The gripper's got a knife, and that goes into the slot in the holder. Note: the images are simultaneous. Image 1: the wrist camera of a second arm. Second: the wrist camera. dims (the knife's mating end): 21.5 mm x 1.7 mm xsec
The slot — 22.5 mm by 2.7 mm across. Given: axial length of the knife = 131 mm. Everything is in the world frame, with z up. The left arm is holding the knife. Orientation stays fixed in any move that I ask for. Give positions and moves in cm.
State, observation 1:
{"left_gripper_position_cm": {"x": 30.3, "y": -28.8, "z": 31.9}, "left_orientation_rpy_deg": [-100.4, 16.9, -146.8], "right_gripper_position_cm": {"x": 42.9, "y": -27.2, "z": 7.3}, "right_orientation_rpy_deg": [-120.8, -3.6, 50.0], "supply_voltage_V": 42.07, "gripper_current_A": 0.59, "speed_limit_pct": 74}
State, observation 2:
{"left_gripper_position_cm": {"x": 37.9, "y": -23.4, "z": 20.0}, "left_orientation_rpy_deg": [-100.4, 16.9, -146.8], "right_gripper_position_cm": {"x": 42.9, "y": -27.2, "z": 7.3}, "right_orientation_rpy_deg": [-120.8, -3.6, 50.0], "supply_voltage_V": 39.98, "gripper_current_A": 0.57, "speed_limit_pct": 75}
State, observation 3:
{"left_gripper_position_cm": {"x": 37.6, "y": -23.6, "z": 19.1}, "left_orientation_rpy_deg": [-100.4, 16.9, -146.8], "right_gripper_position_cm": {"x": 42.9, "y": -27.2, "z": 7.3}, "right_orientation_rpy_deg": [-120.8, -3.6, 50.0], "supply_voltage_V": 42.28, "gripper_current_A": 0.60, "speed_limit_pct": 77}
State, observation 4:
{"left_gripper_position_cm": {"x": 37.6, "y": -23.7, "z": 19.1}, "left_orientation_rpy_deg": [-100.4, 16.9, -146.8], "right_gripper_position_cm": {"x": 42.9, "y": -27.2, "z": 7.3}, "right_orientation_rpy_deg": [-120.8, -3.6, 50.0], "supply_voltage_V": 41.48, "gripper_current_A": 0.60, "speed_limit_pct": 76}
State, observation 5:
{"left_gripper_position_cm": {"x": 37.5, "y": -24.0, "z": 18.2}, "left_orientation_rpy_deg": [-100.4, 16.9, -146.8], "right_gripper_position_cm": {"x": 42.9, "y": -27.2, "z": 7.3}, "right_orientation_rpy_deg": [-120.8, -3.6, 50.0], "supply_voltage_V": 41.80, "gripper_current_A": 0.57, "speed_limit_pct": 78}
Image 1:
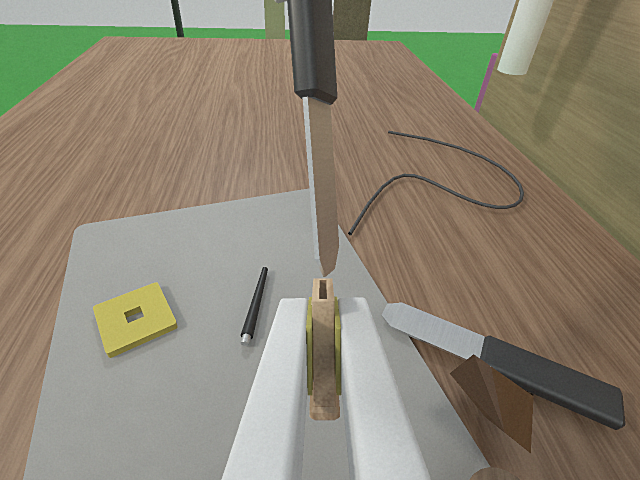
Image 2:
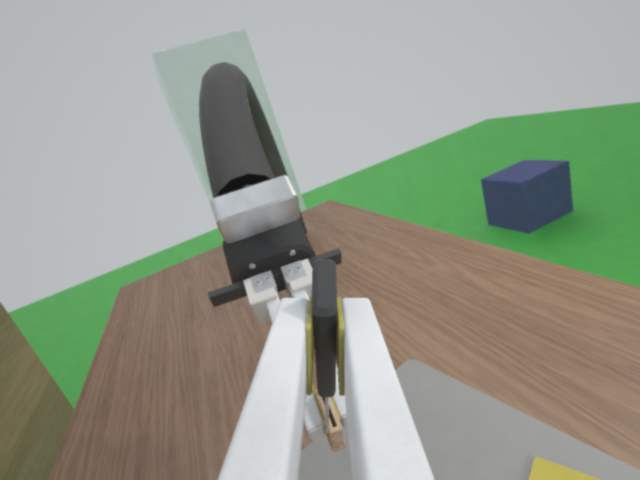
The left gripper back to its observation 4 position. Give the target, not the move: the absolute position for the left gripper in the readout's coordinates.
{"x": 37.6, "y": -23.7, "z": 19.1}
